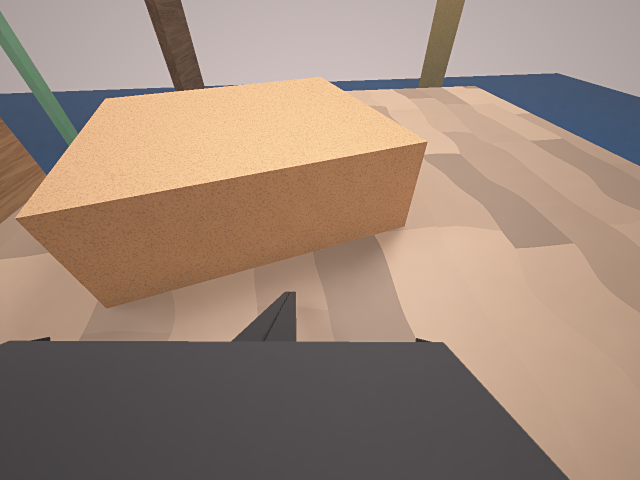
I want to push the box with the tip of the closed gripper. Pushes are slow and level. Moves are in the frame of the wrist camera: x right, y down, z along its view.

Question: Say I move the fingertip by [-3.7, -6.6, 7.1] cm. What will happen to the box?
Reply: It slides along with almost no turn.
